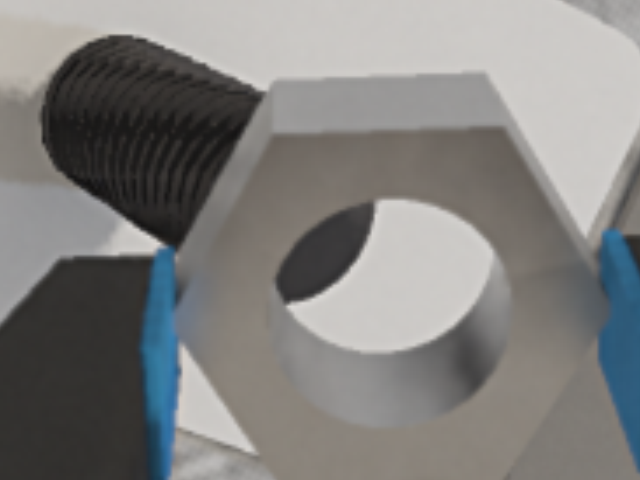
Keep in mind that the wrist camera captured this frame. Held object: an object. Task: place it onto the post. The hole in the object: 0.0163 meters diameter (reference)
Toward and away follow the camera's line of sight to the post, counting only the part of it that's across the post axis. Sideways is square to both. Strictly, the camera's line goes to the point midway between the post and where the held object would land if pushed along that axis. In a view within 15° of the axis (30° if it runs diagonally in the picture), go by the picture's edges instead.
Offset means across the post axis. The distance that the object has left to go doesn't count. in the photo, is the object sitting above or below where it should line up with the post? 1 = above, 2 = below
1
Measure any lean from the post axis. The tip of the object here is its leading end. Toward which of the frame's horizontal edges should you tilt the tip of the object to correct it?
Toward the bottom edge
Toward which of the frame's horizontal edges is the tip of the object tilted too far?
Toward the top edge
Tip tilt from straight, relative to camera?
21° away from the camera.
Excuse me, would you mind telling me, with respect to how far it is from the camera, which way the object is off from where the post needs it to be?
Too near the camera
